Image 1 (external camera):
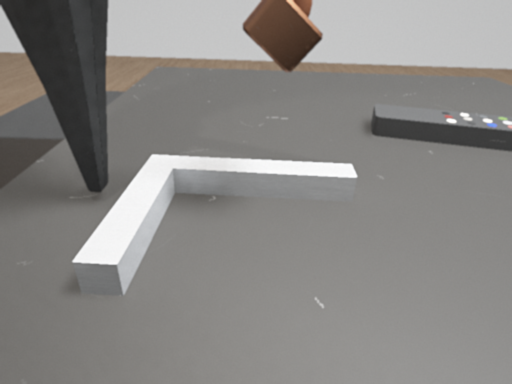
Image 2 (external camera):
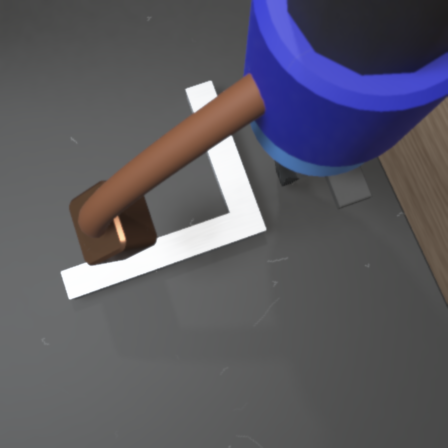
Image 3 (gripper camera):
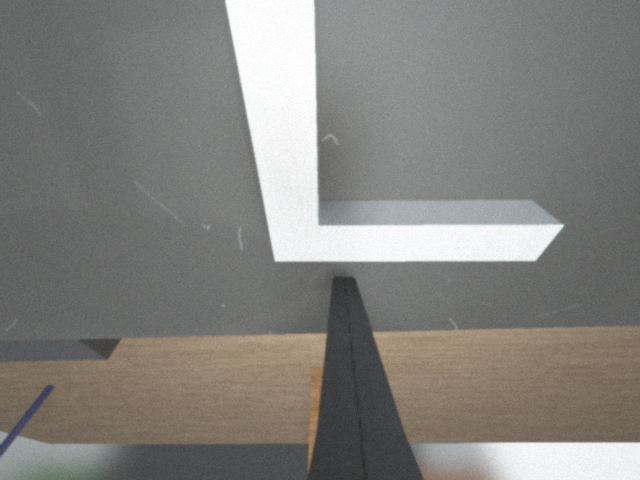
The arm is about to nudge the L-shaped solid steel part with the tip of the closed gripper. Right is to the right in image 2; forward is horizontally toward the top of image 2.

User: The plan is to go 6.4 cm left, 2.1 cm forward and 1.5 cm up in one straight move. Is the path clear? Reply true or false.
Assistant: false
